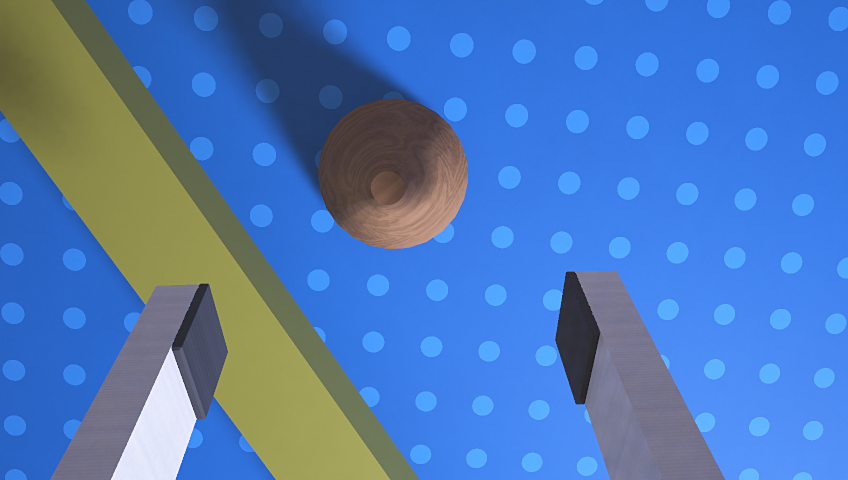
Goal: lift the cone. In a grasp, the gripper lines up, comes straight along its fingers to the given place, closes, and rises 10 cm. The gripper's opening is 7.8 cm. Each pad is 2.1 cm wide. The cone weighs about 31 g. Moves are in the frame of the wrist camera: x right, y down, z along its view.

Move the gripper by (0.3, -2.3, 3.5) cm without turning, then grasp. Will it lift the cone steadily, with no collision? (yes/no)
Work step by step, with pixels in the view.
Open fingertips: (271, 220) and (540, 212)
Their height above the table: 3.5 cm
Way in: clear.
The fingers overlap it by 1.4 cm from their tips.
Width at the pads: 2.3 cm
Once gripped, the pads press on it about 20° from head-on.
Weight: about 31 g
Center of mass: (392, 178)
The pads can hold that.
Answer: yes

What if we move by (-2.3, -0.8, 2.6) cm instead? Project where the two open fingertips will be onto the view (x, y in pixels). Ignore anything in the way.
(169, 275) and (455, 266)

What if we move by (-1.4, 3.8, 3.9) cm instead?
(218, 428) and (481, 418)

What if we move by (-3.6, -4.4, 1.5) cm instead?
(97, 136) and (404, 128)

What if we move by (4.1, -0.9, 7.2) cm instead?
(408, 266) and (626, 259)

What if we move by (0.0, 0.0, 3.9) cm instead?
(266, 300) and (529, 291)

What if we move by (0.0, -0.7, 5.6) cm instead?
(280, 274) and (519, 266)
